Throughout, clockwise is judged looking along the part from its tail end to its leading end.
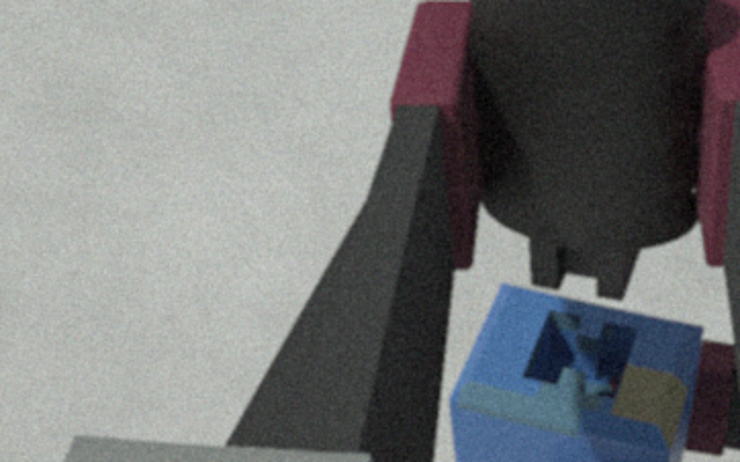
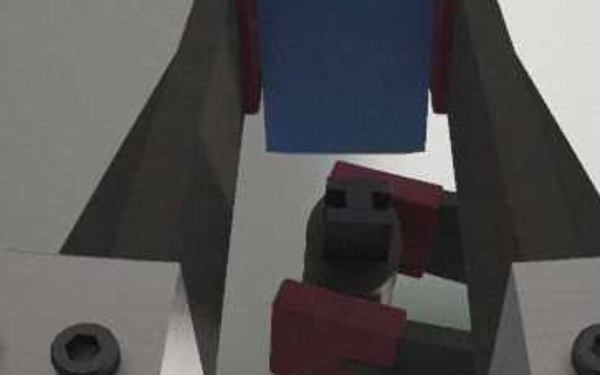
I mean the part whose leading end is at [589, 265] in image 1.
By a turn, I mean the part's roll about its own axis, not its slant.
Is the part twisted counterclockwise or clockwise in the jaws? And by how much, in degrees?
clockwise, 15°
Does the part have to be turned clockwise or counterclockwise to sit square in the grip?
counterclockwise
